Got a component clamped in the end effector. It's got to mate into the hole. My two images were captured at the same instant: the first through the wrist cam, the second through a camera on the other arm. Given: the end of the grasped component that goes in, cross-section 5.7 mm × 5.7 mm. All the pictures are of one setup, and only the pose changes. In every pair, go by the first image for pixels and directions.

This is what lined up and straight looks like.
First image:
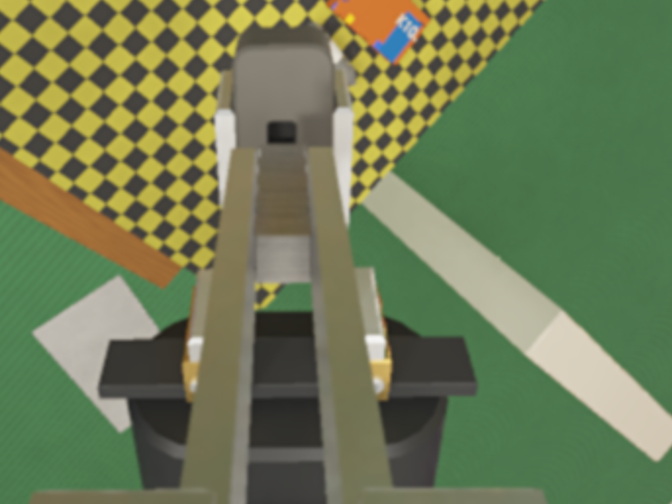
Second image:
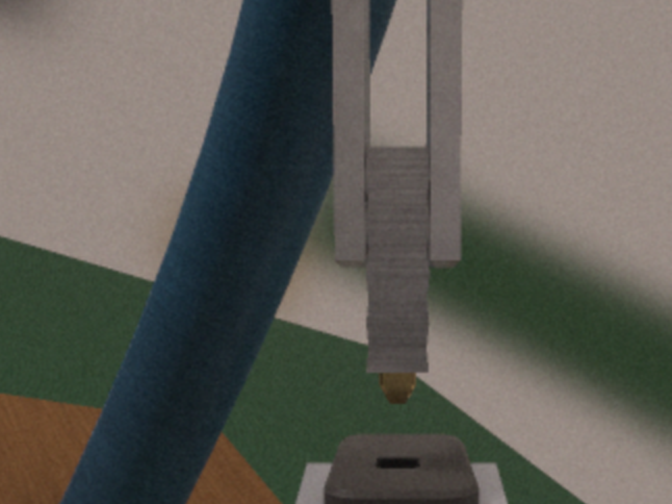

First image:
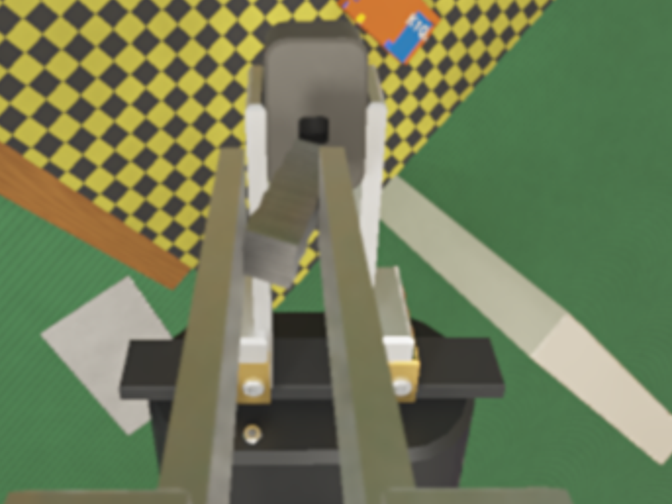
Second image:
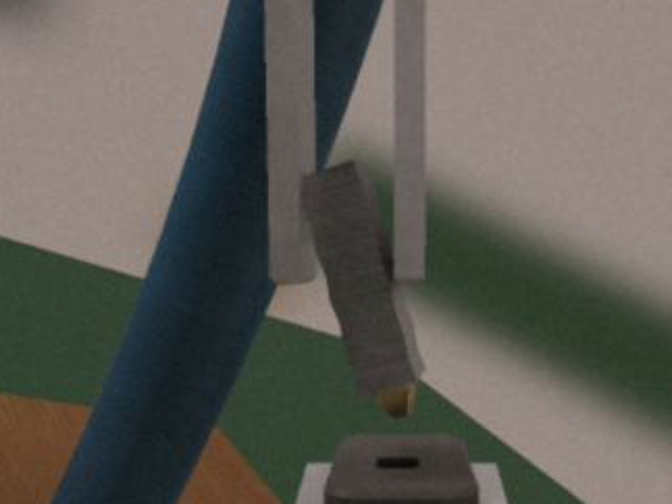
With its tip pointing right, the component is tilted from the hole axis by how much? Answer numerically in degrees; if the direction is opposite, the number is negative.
15.6
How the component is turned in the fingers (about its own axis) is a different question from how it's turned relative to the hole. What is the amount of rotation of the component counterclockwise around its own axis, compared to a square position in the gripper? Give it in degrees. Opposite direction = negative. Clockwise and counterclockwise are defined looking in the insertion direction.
-10.3
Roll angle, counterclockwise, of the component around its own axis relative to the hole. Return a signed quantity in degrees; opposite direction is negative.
-10.5
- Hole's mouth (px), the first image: (313, 130)
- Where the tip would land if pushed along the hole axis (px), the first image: (316, 137)
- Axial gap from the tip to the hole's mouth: 7.9 mm
